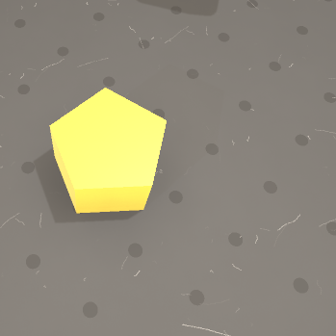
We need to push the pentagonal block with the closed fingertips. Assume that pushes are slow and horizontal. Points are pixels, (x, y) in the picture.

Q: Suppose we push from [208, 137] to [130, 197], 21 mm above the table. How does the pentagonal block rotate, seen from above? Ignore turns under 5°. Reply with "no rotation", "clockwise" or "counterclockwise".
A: clockwise
